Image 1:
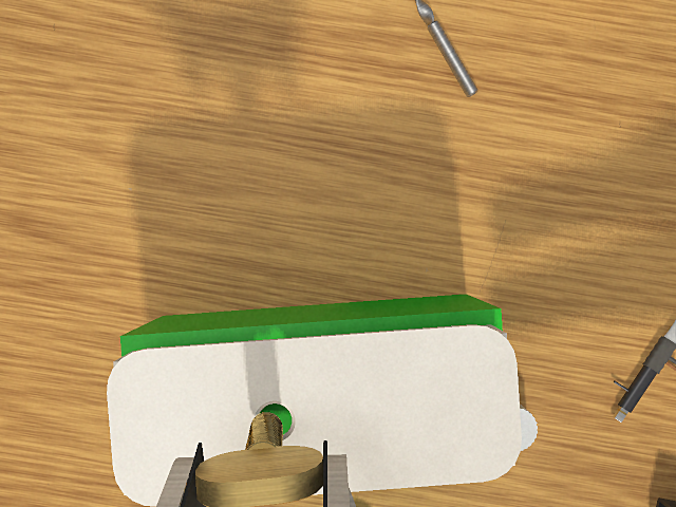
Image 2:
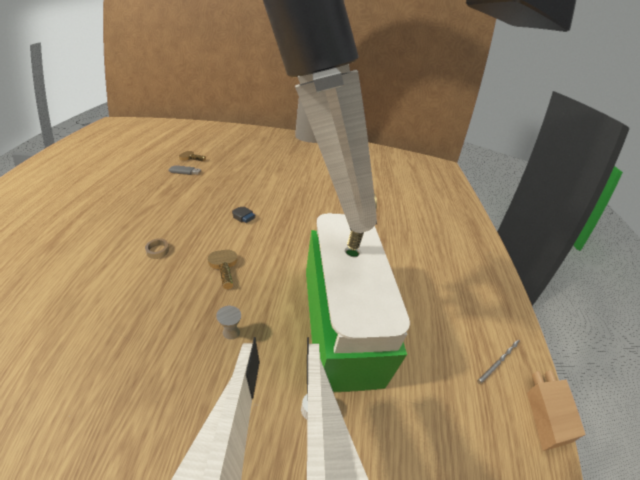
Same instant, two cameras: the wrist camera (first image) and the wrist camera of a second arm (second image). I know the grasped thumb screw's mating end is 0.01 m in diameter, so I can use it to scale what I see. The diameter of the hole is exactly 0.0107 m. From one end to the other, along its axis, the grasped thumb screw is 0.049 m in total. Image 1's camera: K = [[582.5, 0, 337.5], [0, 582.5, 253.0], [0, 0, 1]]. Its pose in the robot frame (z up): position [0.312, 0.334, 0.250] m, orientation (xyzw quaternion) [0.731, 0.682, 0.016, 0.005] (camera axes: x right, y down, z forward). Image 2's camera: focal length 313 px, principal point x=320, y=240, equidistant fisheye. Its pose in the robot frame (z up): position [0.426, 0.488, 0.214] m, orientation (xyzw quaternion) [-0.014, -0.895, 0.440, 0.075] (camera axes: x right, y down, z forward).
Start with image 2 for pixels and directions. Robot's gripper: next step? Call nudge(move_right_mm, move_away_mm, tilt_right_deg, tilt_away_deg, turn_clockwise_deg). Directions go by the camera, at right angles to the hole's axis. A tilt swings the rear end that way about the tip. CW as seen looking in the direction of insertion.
nudge(1.0, -1.8, -3, 3, 0)
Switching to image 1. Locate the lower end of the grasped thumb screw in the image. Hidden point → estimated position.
x=266, y=427
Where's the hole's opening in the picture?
x=274, y=421
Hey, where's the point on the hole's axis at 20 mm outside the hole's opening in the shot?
x=267, y=444
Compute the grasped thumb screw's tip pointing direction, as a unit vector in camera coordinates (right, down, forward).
[-0.09, 0.00, 1.00]
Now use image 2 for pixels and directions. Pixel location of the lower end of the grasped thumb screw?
x=353, y=245
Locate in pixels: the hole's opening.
x=353, y=251
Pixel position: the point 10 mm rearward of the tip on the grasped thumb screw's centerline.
x=356, y=235
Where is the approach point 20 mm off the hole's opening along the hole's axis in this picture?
x=358, y=230
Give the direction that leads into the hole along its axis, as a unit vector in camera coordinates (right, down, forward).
[-0.12, 0.79, 0.60]
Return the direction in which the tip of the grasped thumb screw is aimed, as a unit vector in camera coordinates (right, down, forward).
[-0.15, 0.74, 0.65]
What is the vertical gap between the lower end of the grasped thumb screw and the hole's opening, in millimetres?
4.4
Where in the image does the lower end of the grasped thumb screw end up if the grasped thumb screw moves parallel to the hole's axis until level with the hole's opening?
x=352, y=250
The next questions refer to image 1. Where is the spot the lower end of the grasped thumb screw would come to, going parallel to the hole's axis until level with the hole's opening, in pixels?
x=268, y=423
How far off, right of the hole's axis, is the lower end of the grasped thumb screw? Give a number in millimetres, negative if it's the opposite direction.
-1.7
